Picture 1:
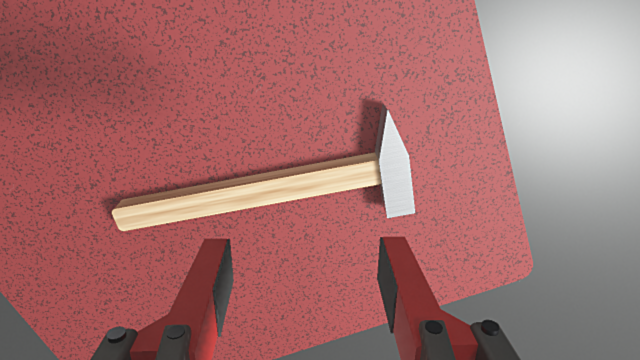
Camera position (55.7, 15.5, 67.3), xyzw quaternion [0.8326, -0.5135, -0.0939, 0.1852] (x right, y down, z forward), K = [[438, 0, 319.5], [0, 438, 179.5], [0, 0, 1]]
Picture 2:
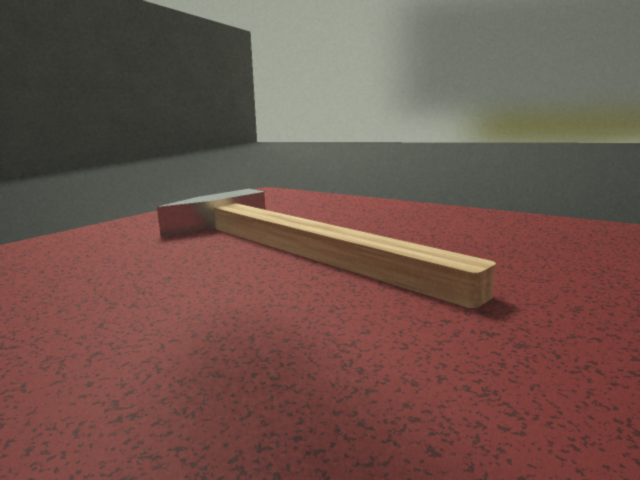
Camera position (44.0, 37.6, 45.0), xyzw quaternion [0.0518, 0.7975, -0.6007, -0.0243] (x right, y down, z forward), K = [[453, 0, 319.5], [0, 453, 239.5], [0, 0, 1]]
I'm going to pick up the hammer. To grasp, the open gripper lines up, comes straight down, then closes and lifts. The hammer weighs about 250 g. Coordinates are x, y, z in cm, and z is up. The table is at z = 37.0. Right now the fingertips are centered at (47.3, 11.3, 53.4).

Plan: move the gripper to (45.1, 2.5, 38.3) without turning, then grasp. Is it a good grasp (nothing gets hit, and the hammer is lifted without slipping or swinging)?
Yes

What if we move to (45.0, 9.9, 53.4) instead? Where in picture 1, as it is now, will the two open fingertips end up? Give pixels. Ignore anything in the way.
(241, 316) and (378, 314)

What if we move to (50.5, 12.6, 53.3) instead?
(233, 173) and (391, 172)

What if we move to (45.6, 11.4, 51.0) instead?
(222, 256) and (347, 254)
